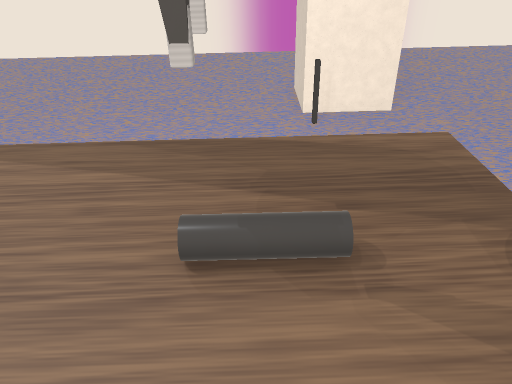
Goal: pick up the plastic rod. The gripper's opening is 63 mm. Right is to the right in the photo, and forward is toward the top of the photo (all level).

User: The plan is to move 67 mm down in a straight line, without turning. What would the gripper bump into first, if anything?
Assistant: Nothing
